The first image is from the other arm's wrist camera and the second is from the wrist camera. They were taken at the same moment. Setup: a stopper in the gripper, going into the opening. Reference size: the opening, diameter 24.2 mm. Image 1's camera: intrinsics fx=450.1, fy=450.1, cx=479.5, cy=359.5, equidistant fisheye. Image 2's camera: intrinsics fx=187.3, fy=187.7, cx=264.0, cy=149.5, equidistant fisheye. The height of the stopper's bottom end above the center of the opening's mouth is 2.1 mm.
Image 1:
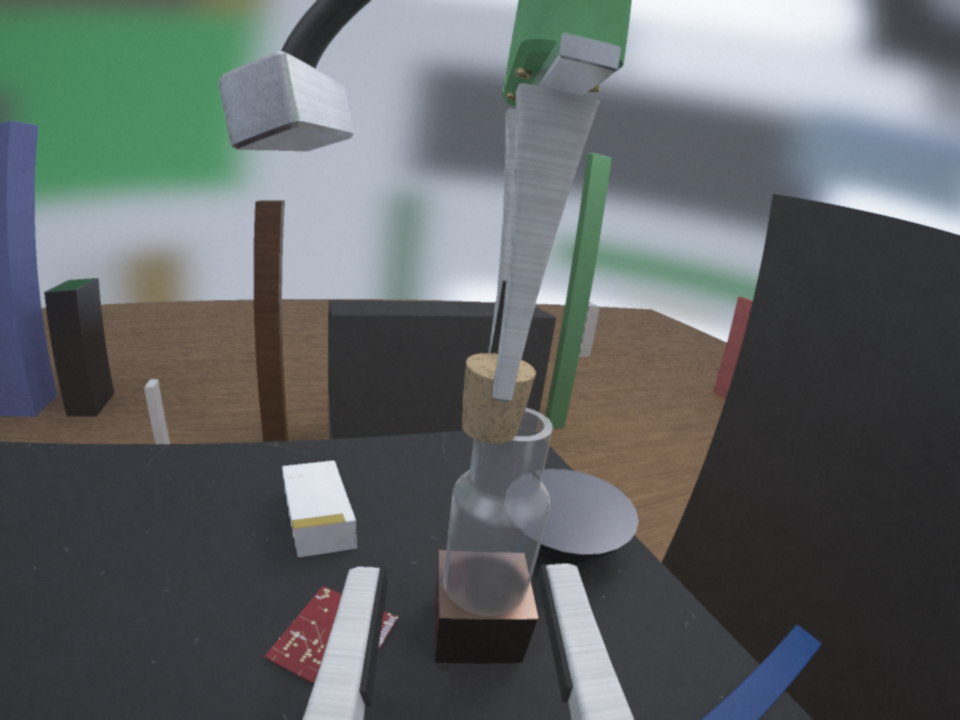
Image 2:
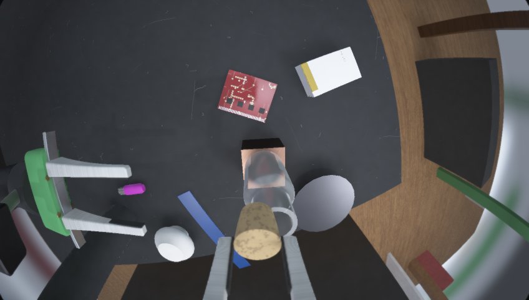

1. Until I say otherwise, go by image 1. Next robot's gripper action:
Swing the stopper's tail end 2 degrees left, pivoting on its leading end. Move the stopper 9.4 mm right and 13.5 mm away from the camera. Then slide it straight in.
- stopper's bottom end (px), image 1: [489, 429]
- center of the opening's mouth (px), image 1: [514, 421]
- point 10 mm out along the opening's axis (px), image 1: [518, 399]
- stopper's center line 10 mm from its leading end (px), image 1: [493, 405]
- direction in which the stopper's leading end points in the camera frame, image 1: [-0.15, 0.92, 0.36]
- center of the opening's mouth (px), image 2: [275, 225]
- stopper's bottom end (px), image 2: [256, 215]
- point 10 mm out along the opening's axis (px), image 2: [277, 235]
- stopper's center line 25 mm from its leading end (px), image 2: [257, 245]
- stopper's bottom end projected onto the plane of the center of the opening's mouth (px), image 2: [256, 213]
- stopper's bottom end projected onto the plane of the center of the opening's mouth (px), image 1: [488, 433]
